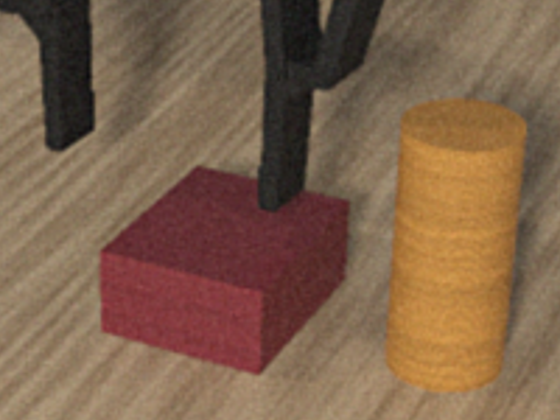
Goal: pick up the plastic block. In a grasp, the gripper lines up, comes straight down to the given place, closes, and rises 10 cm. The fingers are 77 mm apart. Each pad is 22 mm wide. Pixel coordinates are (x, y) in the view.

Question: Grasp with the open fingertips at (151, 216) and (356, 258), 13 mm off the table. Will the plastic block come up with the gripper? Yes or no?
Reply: Yes
